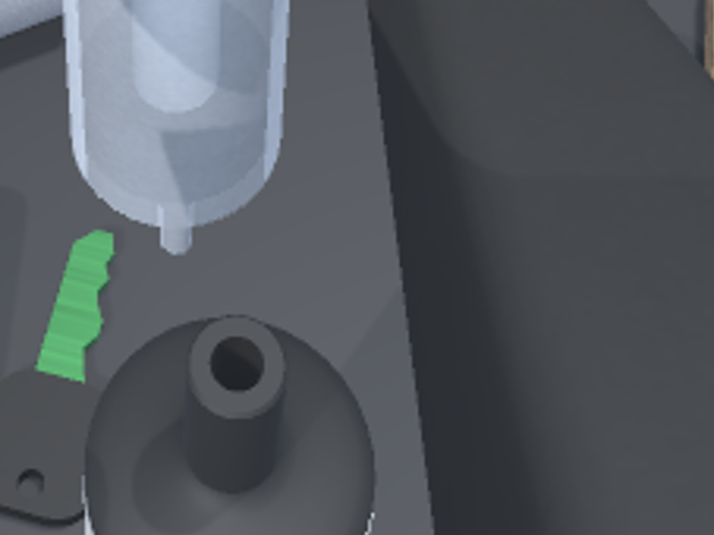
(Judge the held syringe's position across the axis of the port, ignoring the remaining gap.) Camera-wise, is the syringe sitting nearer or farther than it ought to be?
farther
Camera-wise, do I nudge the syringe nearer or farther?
nearer
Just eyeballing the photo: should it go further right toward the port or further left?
It should go further right.
